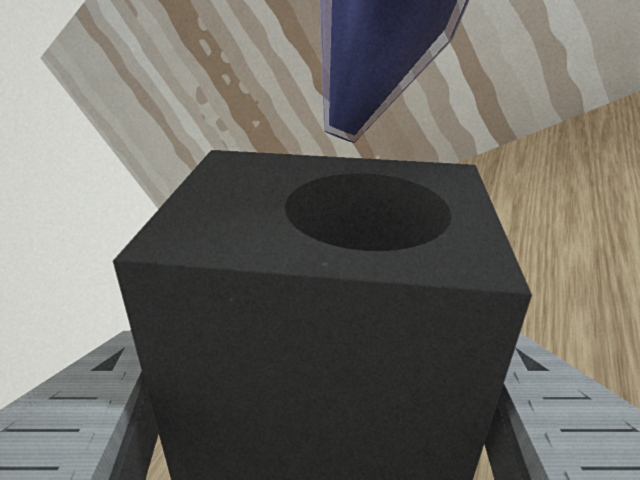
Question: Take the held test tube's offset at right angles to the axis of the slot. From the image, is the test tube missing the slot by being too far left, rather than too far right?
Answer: Yes

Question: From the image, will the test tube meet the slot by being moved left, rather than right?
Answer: No

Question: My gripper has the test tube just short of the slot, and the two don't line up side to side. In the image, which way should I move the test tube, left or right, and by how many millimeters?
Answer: Right, 3.6 mm

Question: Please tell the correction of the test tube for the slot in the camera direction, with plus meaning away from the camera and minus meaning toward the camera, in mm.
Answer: -5.3 mm

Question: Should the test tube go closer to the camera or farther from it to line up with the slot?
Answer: Closer

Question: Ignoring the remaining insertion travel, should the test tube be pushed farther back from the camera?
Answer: No.

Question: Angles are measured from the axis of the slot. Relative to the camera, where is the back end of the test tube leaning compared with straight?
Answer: Away from the camera

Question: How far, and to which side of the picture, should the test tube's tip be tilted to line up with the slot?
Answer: 19° to the right
